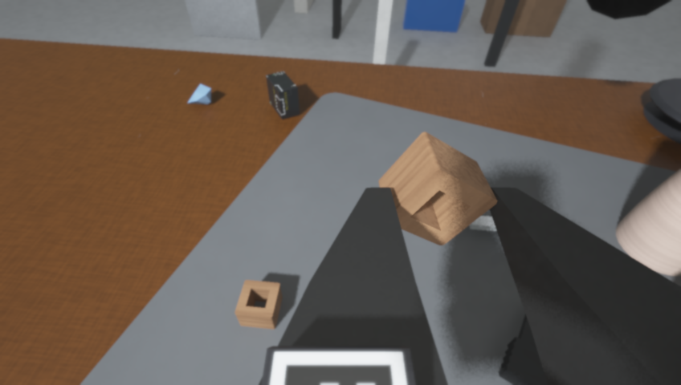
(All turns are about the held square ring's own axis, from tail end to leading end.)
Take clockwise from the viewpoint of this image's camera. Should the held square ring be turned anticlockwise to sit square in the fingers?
yes
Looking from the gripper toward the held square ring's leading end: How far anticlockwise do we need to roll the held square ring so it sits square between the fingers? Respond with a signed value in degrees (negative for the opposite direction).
+32
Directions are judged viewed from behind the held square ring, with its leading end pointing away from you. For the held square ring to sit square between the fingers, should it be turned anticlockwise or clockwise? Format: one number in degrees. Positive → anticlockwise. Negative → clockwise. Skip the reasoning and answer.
+32
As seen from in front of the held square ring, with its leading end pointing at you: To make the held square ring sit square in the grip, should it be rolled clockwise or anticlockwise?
clockwise
